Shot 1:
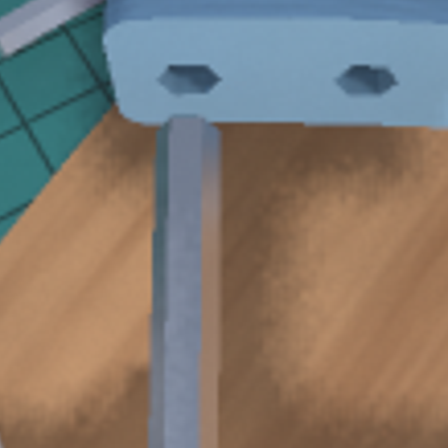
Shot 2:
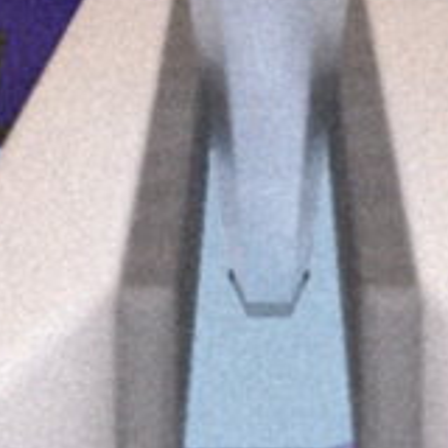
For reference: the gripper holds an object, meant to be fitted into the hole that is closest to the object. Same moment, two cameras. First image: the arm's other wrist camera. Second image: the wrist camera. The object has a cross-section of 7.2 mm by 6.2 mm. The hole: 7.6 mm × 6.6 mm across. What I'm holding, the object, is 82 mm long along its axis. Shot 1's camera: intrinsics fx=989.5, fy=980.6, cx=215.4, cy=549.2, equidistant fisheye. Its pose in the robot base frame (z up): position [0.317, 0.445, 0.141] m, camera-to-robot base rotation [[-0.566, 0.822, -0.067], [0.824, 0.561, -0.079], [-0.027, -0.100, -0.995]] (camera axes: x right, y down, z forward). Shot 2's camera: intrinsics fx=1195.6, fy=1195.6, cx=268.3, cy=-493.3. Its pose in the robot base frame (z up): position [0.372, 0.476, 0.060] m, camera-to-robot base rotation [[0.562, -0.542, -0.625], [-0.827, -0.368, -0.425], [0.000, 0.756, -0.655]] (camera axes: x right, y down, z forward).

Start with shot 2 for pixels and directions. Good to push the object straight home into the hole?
Yes. It's lined up and straight, so slide it straight in.
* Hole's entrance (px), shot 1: (188, 79)
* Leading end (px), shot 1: (187, 127)
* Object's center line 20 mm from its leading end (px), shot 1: (185, 287)
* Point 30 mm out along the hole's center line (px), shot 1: (184, 316)
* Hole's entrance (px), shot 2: (269, 273)
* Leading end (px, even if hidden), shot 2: (269, 260)
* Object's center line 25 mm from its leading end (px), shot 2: (269, 196)
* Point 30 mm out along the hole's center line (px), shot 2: (268, 202)
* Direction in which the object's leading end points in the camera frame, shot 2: [0.00, 0.66, 0.75]
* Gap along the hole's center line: 6.7 mm
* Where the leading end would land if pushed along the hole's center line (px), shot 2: (269, 274)
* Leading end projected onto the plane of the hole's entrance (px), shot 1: (188, 79)
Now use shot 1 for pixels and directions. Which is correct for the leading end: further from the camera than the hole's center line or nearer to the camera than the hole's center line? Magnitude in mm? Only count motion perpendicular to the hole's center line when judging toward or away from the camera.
0.0 mm
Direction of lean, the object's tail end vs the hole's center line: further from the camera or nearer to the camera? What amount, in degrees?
0 deg
